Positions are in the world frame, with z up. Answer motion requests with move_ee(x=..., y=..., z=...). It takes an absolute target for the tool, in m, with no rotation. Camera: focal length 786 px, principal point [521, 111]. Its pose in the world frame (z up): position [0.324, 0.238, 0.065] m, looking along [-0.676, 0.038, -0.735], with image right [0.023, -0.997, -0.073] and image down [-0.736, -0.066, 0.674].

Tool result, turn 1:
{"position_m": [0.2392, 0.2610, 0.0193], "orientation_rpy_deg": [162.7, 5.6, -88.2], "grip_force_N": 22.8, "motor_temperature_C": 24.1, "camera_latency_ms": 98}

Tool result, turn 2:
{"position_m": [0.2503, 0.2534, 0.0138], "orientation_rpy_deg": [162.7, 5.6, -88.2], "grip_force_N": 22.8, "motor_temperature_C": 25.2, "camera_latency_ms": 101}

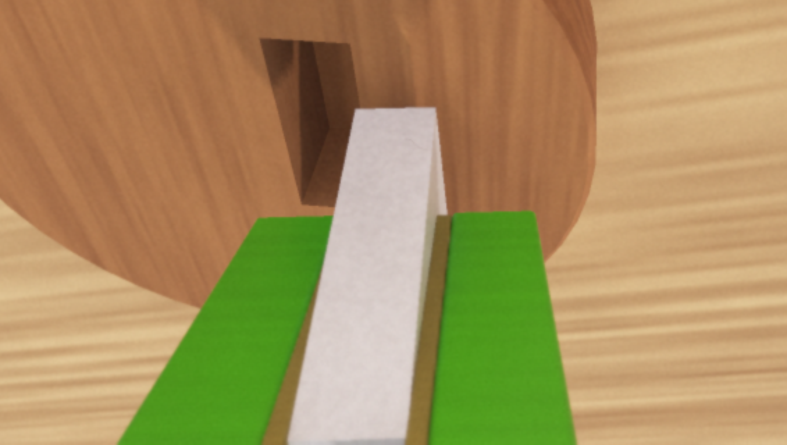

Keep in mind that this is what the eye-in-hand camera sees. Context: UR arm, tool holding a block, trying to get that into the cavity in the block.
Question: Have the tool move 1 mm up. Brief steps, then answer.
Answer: Now at [0.2503, 0.2534, 0.0138]
Move by [0.0000, 0.0000, 0.0010]
x: 0.2503 + 0.0000 = 0.2503
y: 0.2534 + 0.0000 = 0.2534
z: 0.0138 + 0.0010 = 0.0148
Answer: move_ee(x=0.2503, y=0.2534, z=0.0148)
